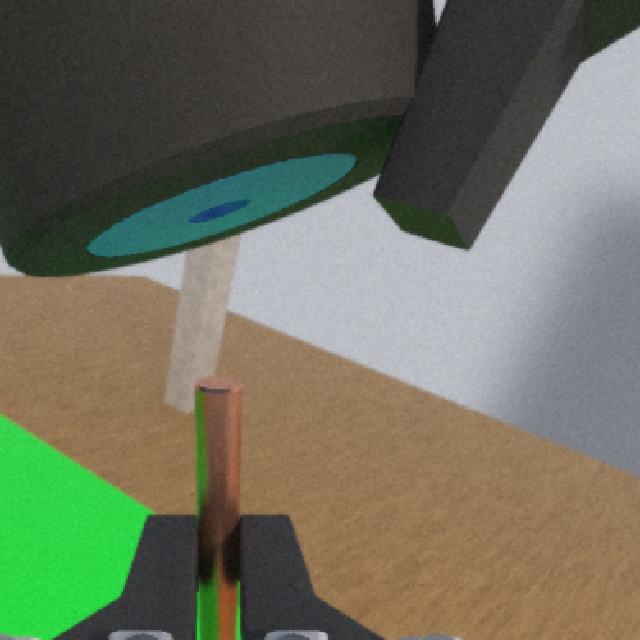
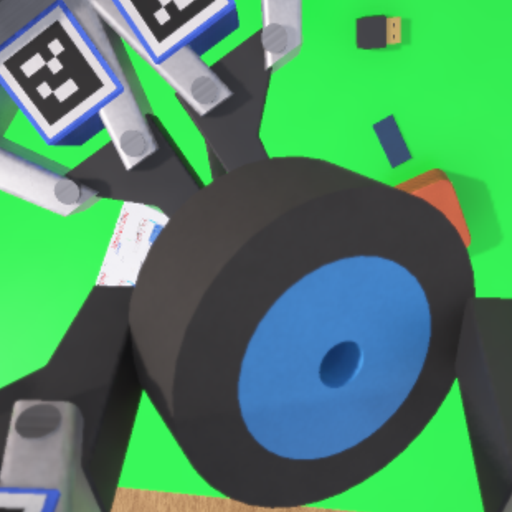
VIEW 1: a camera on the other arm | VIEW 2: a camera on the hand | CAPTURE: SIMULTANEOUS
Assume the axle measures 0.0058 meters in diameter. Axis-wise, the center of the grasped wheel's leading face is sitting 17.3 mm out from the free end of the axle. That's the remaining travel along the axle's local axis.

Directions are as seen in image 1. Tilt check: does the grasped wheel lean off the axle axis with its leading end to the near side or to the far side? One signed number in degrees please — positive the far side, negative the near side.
-13

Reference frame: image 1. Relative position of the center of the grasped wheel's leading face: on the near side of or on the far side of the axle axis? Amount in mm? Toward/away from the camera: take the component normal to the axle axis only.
0.0 mm

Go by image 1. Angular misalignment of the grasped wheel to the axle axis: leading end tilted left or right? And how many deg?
right, 16°

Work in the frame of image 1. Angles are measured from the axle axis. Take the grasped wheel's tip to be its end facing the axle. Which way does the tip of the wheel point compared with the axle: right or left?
Right

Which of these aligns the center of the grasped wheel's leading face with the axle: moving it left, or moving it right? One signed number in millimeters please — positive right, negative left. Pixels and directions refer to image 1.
-0.1

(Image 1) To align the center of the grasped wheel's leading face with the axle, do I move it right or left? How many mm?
left, 0.1 mm

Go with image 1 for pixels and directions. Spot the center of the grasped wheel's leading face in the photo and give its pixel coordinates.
[219, 211]

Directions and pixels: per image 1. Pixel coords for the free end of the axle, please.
[218, 382]

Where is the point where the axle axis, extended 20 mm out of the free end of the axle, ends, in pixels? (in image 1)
[218, 180]

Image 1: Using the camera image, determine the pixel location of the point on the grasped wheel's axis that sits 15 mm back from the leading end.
[175, 32]

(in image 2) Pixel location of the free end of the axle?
[263, 270]

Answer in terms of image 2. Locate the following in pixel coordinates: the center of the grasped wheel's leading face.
[276, 311]

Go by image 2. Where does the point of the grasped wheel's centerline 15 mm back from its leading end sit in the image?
[331, 356]

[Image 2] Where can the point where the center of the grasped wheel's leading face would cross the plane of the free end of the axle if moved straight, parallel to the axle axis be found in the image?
[263, 270]

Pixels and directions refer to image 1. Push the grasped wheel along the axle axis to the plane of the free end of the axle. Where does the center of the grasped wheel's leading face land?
[218, 382]

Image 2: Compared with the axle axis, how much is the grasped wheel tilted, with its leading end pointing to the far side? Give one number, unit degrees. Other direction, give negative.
-8

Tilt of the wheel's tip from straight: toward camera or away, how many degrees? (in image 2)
Toward, 8°
